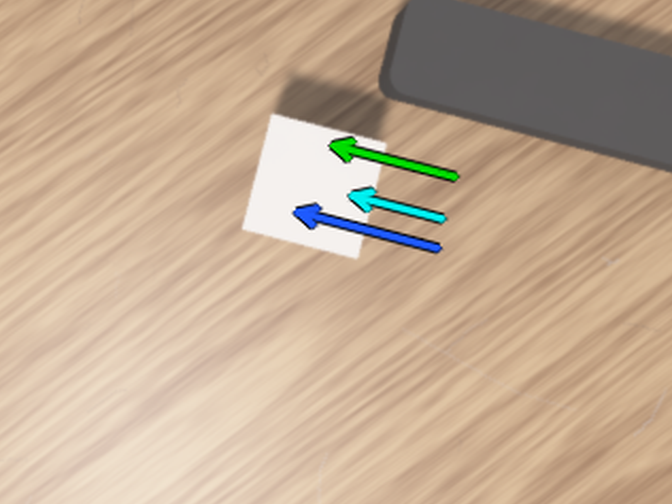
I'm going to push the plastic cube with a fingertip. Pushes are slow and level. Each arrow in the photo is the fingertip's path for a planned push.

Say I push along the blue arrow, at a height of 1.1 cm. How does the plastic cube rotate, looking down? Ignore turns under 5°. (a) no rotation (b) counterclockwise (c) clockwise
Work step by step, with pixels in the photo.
The push goes from [437, 248] to [298, 212].
In the photo, it goes mostly left.
The center of mass is at [311, 183].
The push's line passes below the center of mass.
Pushing left, below the center of mass, turns it clockwise.
Answer: c
